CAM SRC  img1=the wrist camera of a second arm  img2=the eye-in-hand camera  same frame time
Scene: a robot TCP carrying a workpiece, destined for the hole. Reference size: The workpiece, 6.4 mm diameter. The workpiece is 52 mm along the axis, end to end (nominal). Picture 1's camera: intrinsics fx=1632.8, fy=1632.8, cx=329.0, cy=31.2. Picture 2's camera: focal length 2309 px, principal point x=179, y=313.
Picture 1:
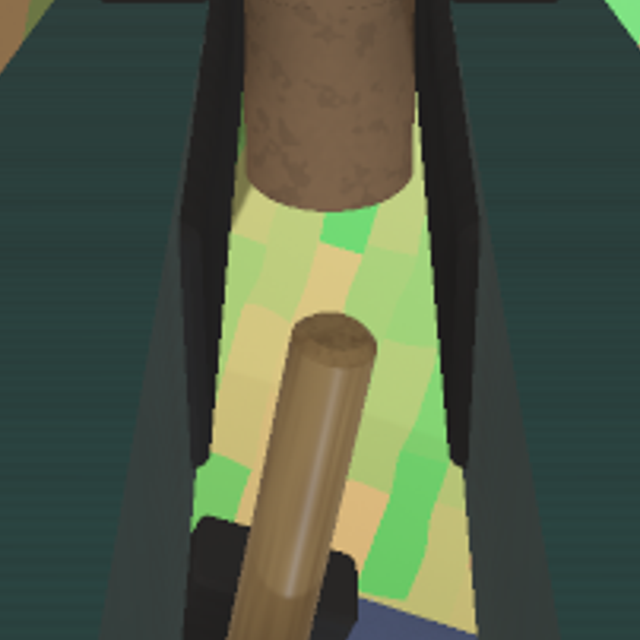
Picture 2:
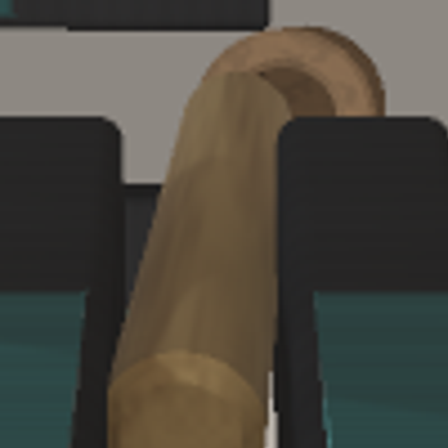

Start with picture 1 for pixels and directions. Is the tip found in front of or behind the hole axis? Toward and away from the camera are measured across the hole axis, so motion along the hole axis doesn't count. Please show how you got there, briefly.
Tip at x=336, y=330, hole at x=329, y=173
Gap along the axis ≈ 11.8 mm
Pushed straight in, it lands at x=336, y=186
Its miss has a component of 12.5 px toward the viewer
Scale that way ≈ 6.76 px/mm
Offset = 12.5 / 6.76 = 1.8 mm
Final answer: in front

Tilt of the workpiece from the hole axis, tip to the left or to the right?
right

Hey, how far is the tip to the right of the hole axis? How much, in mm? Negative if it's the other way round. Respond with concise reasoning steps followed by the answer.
Tip at x=336, y=330, hole at x=329, y=173
Gap along the axis ≈ 11.8 mm
Pushed straight in, it lands at x=336, y=186
Its miss has a component of 7.4 px to the right
Scale that way ≈ 14.32 px/mm
Offset = 7.4 / 14.32 = 0.5 mm
Final answer: 0.5

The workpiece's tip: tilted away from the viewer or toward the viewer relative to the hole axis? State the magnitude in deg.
3° toward
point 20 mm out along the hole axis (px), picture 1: x=329, y=410
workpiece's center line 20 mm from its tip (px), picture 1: x=289, y=539
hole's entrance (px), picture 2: x=283, y=121
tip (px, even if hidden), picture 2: x=237, y=122
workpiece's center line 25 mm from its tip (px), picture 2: x=216, y=239
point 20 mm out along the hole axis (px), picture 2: x=257, y=139
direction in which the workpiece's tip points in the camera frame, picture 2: [0.06, -0.31, 0.95]
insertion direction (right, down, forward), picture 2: [0.11, -0.13, 0.98]
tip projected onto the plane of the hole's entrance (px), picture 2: x=254, y=113

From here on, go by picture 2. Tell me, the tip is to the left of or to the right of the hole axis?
left

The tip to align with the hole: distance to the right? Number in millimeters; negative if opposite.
1.8

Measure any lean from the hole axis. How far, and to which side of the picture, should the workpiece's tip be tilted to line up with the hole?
3° to the right
